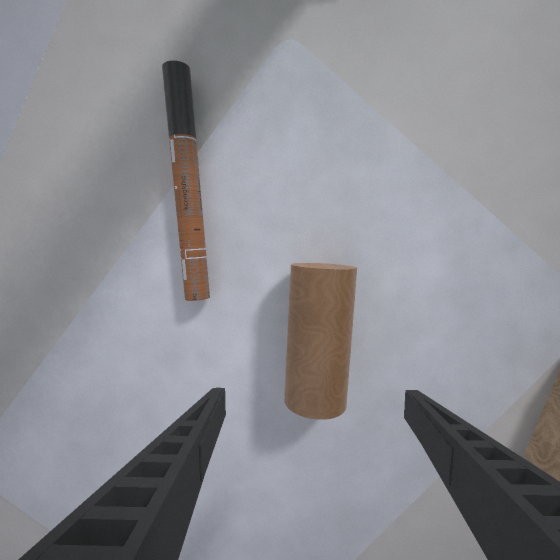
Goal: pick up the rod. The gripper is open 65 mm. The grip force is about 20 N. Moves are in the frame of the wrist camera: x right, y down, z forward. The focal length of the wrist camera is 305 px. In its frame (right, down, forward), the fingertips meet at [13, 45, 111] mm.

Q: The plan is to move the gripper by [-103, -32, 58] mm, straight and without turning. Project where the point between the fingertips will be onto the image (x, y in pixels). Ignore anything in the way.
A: [117, 302]

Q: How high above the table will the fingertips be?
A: 40 mm

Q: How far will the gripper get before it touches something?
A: All the way
